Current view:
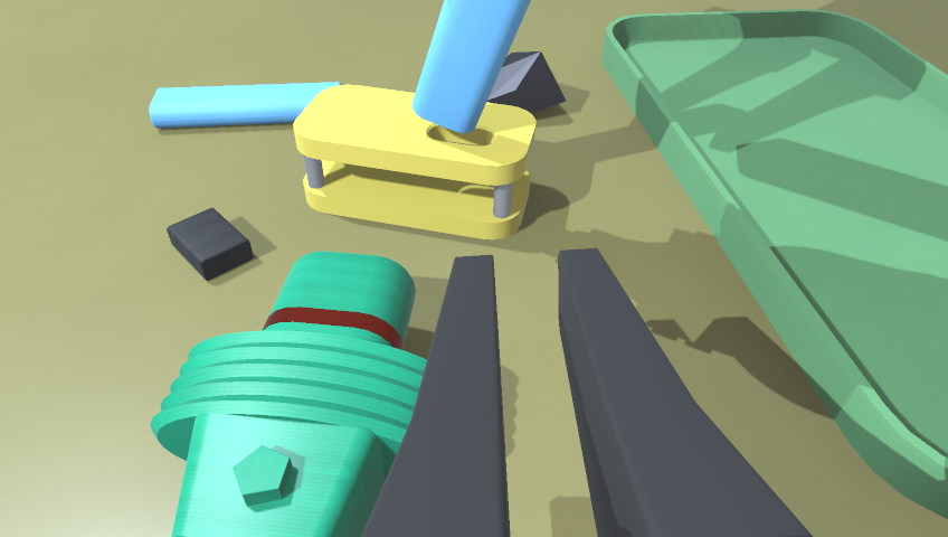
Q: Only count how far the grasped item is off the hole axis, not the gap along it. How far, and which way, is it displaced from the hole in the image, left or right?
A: 5.2 mm left

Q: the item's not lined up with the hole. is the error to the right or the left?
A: to the left

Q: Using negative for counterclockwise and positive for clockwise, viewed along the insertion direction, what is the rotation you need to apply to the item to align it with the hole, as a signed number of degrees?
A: +4°

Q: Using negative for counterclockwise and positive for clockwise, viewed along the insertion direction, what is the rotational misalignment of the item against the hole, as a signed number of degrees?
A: -4°

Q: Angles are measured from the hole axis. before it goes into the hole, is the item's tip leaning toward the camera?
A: no

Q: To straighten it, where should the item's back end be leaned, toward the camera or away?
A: It should be leaned away from the camera.

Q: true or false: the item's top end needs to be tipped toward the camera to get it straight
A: false

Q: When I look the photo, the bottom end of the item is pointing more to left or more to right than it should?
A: left

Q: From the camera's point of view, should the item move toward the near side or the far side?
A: Toward the near side.
